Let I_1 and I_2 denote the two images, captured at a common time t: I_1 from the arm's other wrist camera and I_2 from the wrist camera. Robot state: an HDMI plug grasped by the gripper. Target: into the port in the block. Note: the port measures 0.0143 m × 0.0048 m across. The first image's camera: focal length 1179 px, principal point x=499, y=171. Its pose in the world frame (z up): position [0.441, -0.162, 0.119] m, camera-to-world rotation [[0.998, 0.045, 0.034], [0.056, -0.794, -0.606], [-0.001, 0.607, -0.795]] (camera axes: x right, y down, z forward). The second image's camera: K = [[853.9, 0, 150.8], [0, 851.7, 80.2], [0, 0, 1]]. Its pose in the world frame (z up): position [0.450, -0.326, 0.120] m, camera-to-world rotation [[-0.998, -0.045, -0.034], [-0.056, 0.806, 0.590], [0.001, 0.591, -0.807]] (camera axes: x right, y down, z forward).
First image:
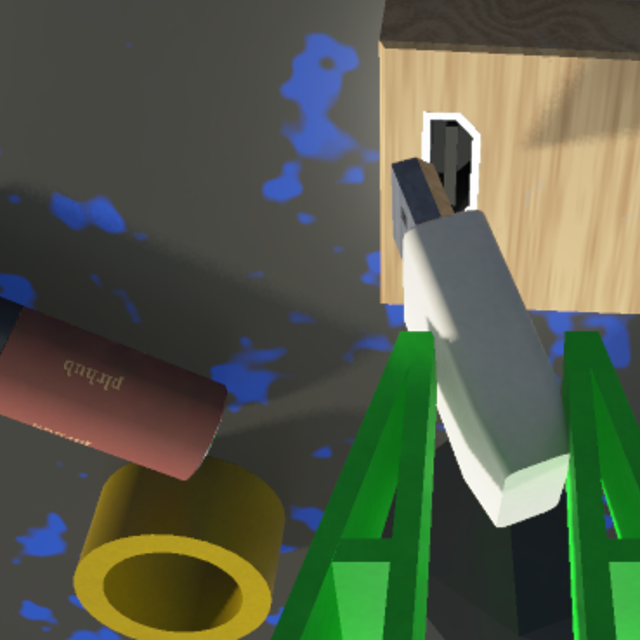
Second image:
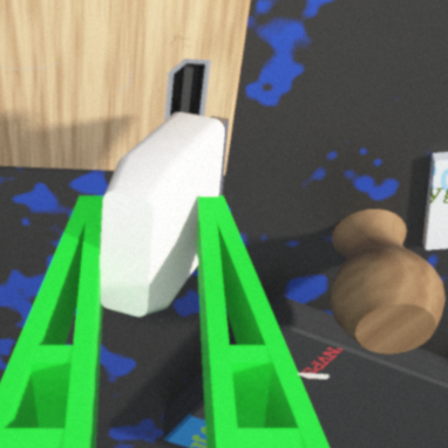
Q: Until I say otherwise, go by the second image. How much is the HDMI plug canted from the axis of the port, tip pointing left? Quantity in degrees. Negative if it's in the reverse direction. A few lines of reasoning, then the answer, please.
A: Tip at x=211, y=158
30 mm back along its center line: x=138, y=240
If it were straight, that would be at x=225, y=317
The difference has a component of 80.7 px left
At about 8.1 px/mm, that's 80.7 / 8.1 = 10.0 mm
Its rear end leans asin(10.0 / 30) = 19° that way, so its tip points right
Final answer: -19
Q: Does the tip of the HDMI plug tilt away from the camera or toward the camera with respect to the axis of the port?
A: away
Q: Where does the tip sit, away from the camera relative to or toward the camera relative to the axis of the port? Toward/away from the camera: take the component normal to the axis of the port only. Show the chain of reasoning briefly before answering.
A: The second image: tip at x=211, y=158, port at x=186, y=99
The first image: tip at x=411, y=194, port at x=450, y=171
Let g be the gap along the axis, d the offset away from the second image's camera, and s the offset to the right in the second image
s ≈ 3.3 mm
In the second image it looks 9.2 mm out along the axis: 0.61 g + 0.79 d - 0.02 s = 9.2
In the first image it looks 2.6 mm out along the axis: 0.61 g - 0.78 d + 0.12 s = 2.6
Solving: g = 9.4 mm, d = 4.5 mm
Final answer: away
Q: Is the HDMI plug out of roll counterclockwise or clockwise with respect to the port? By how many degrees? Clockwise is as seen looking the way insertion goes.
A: counterclockwise, 3 degrees
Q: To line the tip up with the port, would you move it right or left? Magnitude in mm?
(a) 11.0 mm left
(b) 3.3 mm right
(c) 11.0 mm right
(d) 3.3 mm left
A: d
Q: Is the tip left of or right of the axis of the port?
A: right
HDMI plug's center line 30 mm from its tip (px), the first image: x=516, y=453
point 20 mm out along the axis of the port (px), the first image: x=443, y=292
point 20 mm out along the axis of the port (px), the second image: x=191, y=186
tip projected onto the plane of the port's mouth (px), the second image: x=208, y=119
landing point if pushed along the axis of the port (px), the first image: x=416, y=141
